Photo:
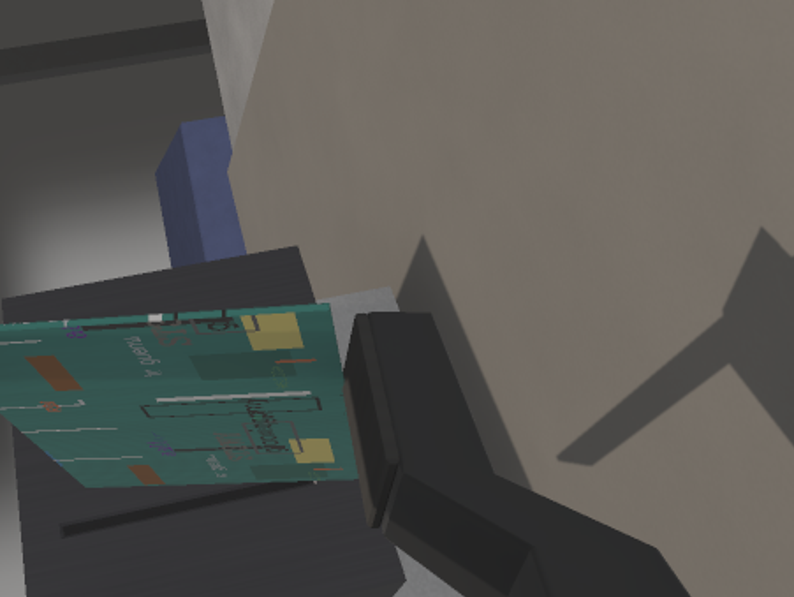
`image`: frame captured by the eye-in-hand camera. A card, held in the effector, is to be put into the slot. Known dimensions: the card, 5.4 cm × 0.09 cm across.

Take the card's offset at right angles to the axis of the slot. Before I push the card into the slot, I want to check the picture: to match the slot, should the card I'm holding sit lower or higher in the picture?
higher
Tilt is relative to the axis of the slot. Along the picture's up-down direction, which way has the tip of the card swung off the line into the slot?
Upward
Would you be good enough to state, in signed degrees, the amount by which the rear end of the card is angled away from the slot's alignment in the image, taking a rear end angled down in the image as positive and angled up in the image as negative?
+3°
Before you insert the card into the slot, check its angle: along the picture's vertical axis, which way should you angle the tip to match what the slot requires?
Down
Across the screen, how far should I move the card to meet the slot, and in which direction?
5.4 mm to the left
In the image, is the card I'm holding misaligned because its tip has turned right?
Yes
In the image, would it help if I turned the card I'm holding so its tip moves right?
No
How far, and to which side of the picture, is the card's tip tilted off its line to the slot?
12° to the right
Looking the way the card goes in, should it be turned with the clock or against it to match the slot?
Against it
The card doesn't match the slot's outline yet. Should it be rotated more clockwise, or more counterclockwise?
It should be rotated more counterclockwise.
